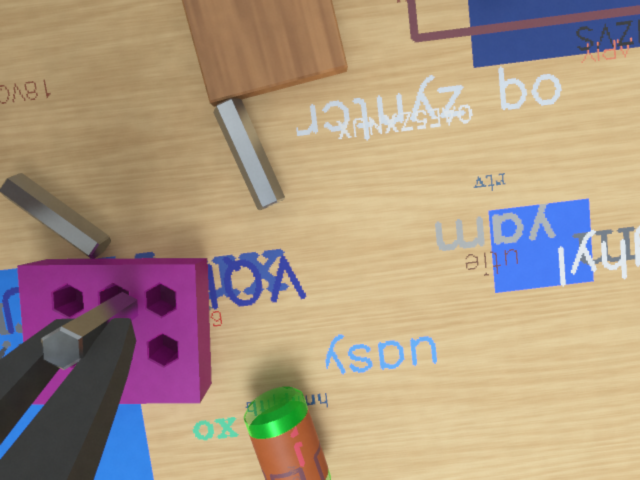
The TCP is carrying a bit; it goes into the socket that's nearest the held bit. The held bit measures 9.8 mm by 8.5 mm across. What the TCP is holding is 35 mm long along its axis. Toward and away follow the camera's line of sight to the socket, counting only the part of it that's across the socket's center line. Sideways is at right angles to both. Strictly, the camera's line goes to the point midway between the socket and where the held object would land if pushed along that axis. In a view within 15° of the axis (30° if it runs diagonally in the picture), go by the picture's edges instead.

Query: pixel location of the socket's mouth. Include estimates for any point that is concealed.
[114, 300]
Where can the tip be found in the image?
[124, 307]
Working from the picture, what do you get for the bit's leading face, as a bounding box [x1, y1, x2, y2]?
[111, 294, 136, 320]
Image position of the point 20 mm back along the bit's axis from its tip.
[92, 328]
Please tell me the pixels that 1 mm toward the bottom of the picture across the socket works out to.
3.3
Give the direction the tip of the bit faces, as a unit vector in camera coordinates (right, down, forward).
[-0.08, -0.10, 0.99]
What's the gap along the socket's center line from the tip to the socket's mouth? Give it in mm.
2.1 mm
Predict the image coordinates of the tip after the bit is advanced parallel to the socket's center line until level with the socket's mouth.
[127, 305]
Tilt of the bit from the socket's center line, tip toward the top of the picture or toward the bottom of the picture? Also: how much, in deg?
2 degrees up
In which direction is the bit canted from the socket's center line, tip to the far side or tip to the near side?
Far side
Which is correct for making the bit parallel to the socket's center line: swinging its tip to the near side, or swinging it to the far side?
Near side
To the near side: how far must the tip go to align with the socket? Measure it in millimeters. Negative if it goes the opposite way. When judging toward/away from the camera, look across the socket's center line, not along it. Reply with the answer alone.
-2.8
